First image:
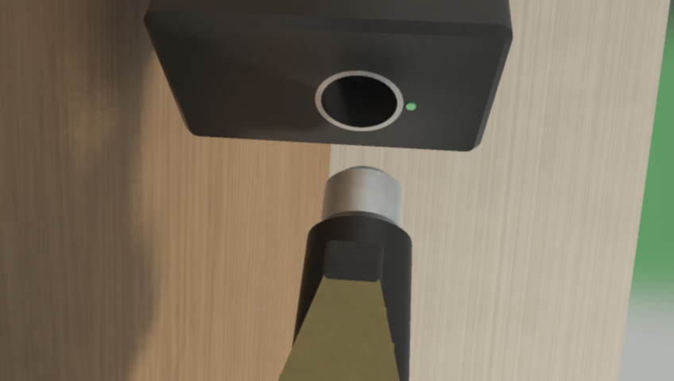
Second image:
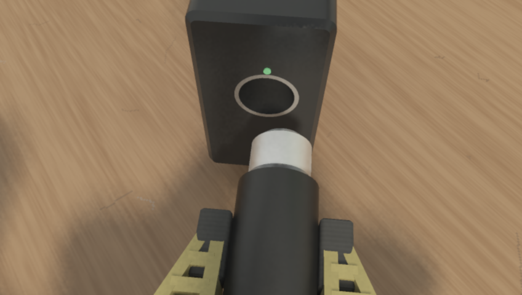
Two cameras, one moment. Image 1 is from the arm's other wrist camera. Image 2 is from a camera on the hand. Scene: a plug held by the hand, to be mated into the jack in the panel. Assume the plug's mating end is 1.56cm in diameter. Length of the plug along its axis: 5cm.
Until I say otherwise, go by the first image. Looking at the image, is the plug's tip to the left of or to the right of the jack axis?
Right

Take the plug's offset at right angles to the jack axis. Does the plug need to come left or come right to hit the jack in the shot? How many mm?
Left, 2.6 mm

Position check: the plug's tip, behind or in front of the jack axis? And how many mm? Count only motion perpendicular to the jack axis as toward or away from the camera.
5.4 mm behind

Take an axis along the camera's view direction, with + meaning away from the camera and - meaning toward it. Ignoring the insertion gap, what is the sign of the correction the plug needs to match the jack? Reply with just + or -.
-
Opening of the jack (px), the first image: (358, 102)
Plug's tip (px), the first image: (364, 181)
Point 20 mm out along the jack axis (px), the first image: (351, 180)
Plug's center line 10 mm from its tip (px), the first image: (361, 224)
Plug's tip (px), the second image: (282, 140)
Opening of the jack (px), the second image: (266, 96)
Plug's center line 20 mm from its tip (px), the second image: (276, 210)
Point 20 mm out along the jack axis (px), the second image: (259, 155)
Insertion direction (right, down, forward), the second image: [0.09, -0.83, 0.54]
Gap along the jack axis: 16.2 mm
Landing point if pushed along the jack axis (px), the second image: (286, 93)
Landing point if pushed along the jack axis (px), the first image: (369, 120)
